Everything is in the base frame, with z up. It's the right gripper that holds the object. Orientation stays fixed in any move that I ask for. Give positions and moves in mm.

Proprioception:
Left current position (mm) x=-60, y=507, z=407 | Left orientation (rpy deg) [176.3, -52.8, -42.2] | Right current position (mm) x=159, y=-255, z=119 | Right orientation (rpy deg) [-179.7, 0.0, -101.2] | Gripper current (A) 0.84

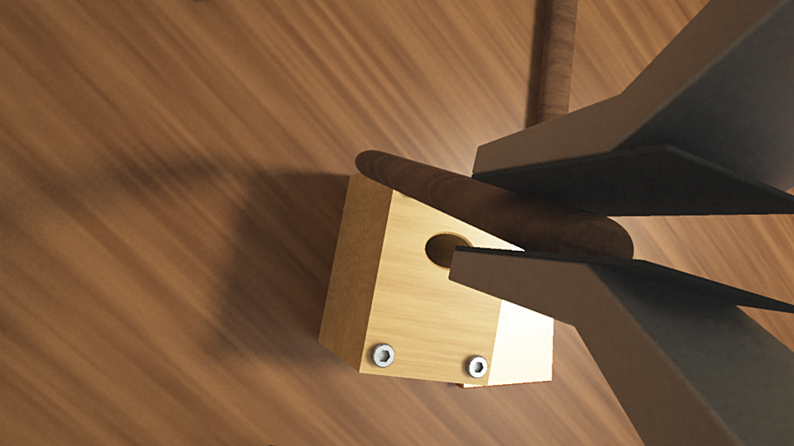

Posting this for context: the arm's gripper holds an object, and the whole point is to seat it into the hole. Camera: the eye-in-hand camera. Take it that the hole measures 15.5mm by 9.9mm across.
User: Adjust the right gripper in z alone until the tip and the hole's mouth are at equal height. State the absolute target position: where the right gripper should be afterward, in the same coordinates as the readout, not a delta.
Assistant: x=159, y=-255, z=118
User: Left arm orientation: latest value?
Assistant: [176.3, -52.8, -42.2]
